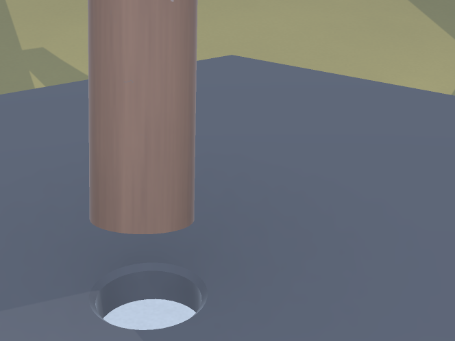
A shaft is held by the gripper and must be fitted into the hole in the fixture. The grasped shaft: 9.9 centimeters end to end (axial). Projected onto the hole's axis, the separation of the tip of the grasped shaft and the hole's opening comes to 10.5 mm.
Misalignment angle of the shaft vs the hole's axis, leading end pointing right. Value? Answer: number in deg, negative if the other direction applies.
-4

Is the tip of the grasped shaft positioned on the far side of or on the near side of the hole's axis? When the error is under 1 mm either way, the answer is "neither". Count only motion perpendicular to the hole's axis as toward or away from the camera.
Far side

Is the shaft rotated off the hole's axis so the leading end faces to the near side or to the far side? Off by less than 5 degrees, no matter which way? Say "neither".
Near side

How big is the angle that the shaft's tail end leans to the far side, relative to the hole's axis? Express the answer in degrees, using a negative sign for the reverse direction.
+14
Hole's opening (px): (148, 295)
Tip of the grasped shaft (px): (141, 218)
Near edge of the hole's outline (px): (150, 326)
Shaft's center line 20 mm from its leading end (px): (142, 93)
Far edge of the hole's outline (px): (146, 266)
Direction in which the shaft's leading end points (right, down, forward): [-0.01, 0.95, 0.31]
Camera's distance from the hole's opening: 22.8 cm
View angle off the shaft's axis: 73 degrees
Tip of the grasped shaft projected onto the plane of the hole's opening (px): (145, 274)
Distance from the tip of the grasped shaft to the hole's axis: 5.9 mm
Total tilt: 15 degrees
